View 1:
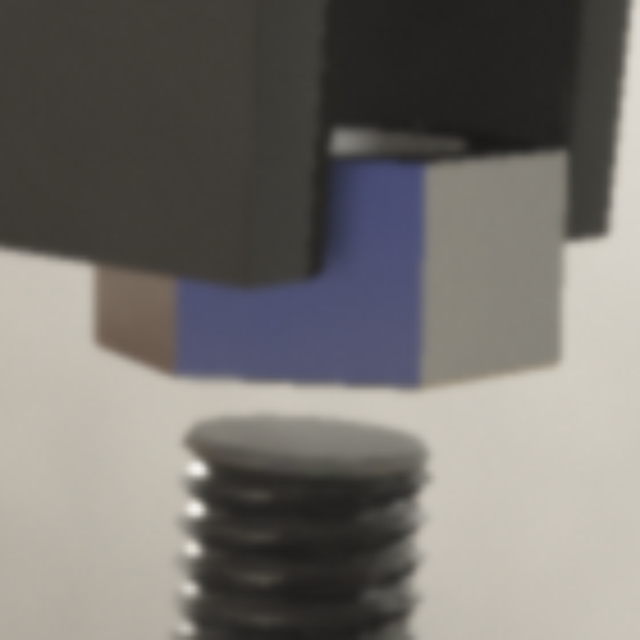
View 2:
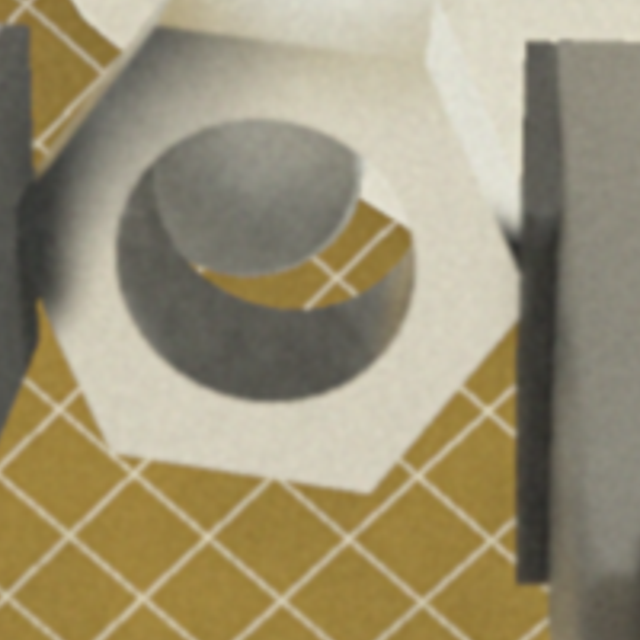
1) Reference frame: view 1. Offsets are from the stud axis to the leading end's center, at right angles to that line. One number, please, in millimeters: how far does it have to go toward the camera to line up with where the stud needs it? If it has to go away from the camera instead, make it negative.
+3.6 mm
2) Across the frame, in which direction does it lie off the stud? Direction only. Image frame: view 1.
right
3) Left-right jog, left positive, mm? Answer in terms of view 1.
0.8 mm
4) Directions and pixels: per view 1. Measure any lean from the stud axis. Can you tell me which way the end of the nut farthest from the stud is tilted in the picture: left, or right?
Left
